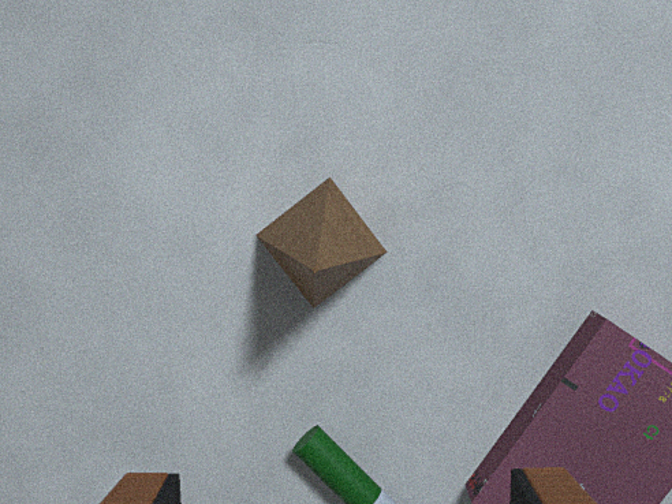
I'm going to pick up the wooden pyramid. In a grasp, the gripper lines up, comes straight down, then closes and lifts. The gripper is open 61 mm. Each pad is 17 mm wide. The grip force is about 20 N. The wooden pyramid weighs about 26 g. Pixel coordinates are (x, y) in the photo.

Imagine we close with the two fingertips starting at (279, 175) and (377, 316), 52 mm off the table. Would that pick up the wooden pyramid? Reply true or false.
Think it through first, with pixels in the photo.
Way in: clear.
The fingers overlap it by 27 mm from their tips.
Width at the pads: 14 mm
Once gripped, the pads press on it about 15° from head-on.
Weight: about 26 g
Center of mass: (320, 249), 2 mm horizontally from the middle of where it's gripped
The pads can hold that.
Answer: true
